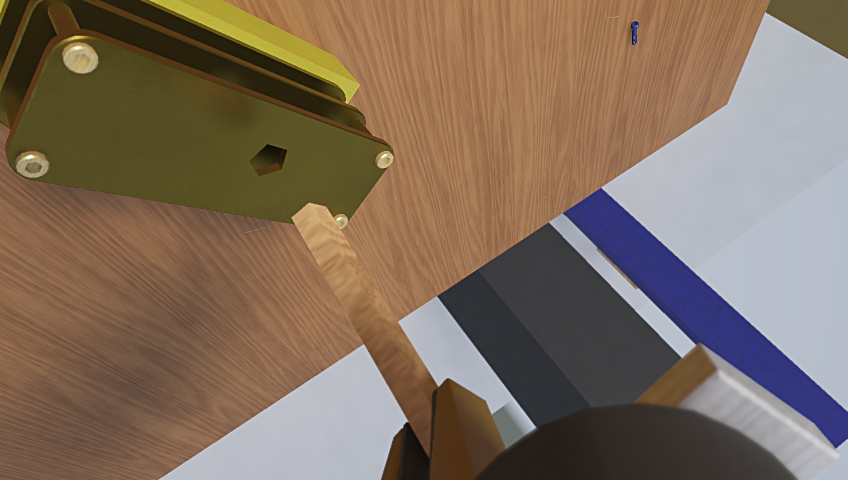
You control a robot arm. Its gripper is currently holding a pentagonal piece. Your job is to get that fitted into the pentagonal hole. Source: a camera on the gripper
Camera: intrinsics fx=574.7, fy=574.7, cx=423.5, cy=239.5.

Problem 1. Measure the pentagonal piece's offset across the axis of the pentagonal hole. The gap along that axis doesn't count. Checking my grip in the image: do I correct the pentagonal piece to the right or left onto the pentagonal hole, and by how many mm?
Left, 0.8 mm
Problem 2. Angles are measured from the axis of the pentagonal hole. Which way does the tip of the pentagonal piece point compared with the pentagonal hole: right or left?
Right
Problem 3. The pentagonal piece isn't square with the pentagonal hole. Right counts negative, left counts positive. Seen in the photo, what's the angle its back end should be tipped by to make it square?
-2°
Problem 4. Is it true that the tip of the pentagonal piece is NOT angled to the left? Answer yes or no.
yes
